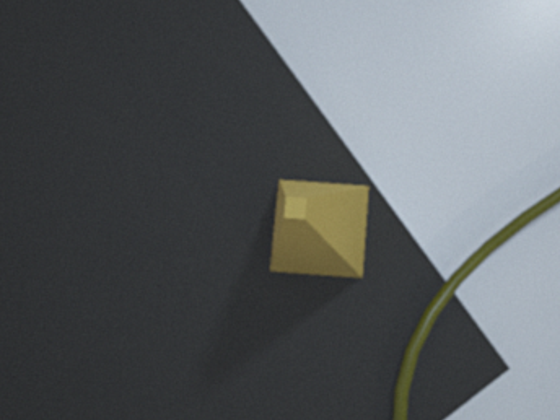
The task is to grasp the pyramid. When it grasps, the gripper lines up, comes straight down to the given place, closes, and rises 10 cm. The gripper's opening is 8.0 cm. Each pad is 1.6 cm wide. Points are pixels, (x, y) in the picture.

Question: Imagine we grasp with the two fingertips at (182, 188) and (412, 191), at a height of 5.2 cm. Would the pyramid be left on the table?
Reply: No.
